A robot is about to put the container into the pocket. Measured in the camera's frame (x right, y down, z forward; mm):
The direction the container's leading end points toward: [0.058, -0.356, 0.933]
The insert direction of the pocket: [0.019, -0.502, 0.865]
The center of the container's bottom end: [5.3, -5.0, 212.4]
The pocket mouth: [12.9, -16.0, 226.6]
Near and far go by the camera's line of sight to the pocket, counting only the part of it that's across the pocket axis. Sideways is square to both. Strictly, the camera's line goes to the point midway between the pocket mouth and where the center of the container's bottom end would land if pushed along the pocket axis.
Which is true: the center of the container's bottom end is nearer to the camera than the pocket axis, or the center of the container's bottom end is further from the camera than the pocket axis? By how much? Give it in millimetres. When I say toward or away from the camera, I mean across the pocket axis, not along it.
2.0 mm further
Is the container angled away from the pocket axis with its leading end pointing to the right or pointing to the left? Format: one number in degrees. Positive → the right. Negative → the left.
2
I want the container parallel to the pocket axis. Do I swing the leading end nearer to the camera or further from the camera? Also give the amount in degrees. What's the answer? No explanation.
9° nearer
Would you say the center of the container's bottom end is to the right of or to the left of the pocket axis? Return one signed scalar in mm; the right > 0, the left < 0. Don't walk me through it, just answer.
-7.5
